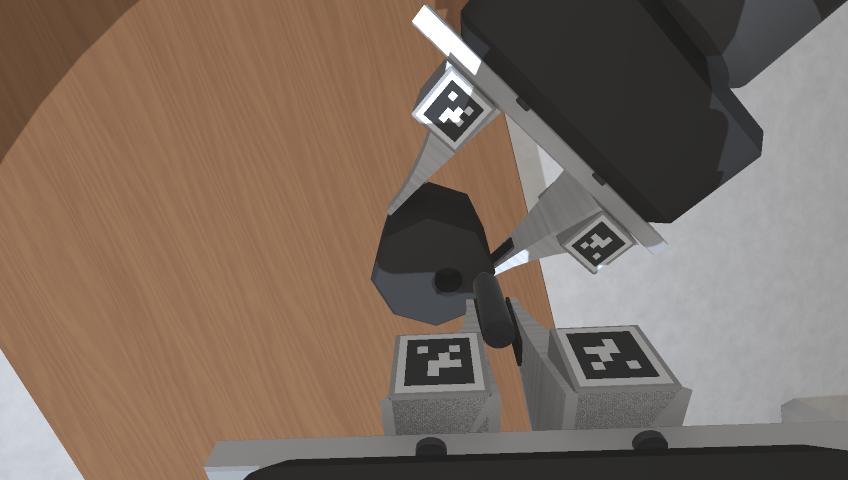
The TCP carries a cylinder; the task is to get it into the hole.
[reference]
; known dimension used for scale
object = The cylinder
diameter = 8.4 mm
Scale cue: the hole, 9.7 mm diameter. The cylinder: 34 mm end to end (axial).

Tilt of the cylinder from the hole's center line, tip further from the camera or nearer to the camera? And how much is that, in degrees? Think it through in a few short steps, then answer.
Tip at [483, 278]
30 mm back along its center line: [497, 325]
If it were straight, that would be at [496, 336]
The difference has a component of 10.0 px nearer to the camera
At about 2.93 px/mm, that's 10.0 / 2.93 = 3.4 mm
Its rear end leans asin(3.4 / 30) = 7° that way, so its tip points further from the camera
Answer: further, 7 degrees
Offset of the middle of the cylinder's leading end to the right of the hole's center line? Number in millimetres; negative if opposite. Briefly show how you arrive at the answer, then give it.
Tip at [483, 278], hole at [448, 282]
Gap along the axis ≈ 0.7 mm
Pushed straight in, it lands at [483, 277]
Its miss has a component of 35.4 px to the right
Scale that way ≈ 2.96 px/mm
Offset = 35.4 / 2.96 = 12.0 mm
Answer: 12.0
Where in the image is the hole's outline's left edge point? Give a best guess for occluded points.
[434, 284]
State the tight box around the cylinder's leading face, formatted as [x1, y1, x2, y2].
[476, 272, 490, 284]
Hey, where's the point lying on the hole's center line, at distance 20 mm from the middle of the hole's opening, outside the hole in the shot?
[451, 318]
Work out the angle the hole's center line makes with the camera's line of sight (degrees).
32 degrees
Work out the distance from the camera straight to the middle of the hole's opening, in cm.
14.2 cm
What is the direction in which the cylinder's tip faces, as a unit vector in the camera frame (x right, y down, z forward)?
[0.02, -0.35, 0.94]
